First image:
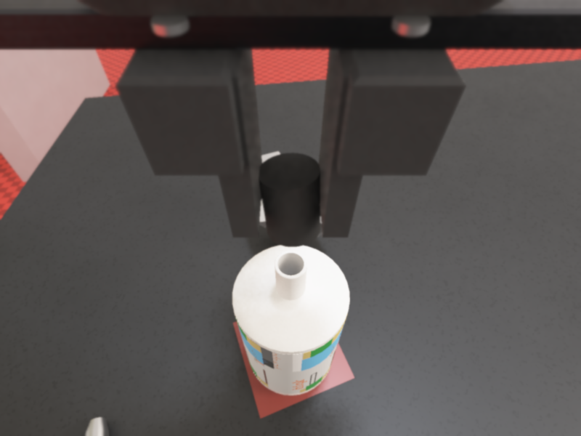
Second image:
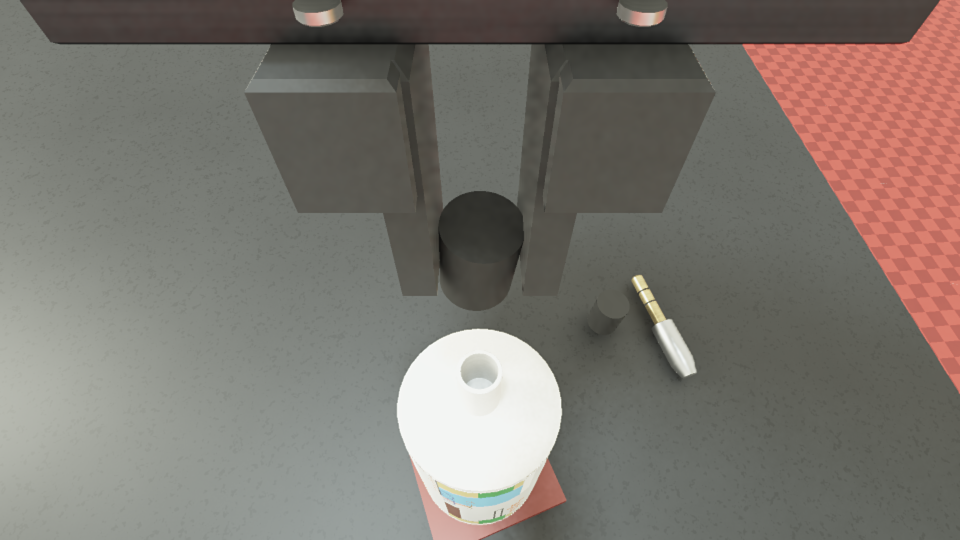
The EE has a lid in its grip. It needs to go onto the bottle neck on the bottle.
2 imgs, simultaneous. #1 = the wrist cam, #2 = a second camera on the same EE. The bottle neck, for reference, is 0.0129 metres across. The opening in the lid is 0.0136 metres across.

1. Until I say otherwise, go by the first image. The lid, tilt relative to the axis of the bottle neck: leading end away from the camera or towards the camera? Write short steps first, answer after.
If it were straight, the lid would be seen about 38° from end-on
It's seen about 45° from end-on
Its rear end leans 45 - 38 = 7° away from the camera, so its leading end points towards the camera
So: Towards
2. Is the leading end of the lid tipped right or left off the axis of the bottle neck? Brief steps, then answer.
Leading end at [293, 227]
20 mm back along its center line: [289, 174]
If it were straight, that would be at [294, 180]
The difference has a component of 5.5 px left
At about 3.86 px/mm, that's 5.5 / 3.86 = 1.4 mm
Its rear end leans asin(1.4 / 20) = 4° that way, so its leading end points right
So: Right
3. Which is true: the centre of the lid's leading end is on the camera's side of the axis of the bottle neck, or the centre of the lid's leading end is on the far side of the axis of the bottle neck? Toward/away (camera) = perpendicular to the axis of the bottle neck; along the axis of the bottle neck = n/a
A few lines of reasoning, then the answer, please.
The first image: leading end at [293, 227], bottle neck at [290, 263]
The second image: leading end at [475, 278], bottle neck at [479, 370]
Let g be the gap along the axis, d the offset away from the first image's camera, and s the offset to the right in the first image
s ≈ 0.9 mm
In the first image it looks 10.7 mm out along the axis: 0.52 g + 0.85 d - 0.01 s = 10.7
In the second image it looks 20.4 mm out along the axis: 0.39 g - 0.92 d + 0.01 s = 20.4
Solving: g = 33.6 mm, d = -7.9 mm
So: Camera's side
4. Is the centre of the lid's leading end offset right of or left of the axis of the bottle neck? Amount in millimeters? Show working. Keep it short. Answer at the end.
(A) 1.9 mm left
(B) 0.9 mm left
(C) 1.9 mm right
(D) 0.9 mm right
Leading end at [293, 227], bottle neck at [290, 263]
Gap along the axis ≈ 33.5 mm
Pushed straight on, it lands at [293, 281]
Its miss has a component of 2.4 px right
Scale that way ≈ 2.59 px/mm
Offset = 2.4 / 2.59 = 0.9 mm
So: D
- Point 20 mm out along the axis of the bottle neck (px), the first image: [290, 233]
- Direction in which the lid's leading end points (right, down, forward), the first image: [0.07, 0.72, 0.69]
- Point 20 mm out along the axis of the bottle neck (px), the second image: [479, 337]
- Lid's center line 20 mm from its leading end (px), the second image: [482, 229]
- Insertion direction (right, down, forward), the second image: [0.00, 0.58, 0.81]
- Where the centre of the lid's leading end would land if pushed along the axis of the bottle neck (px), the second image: [476, 344]
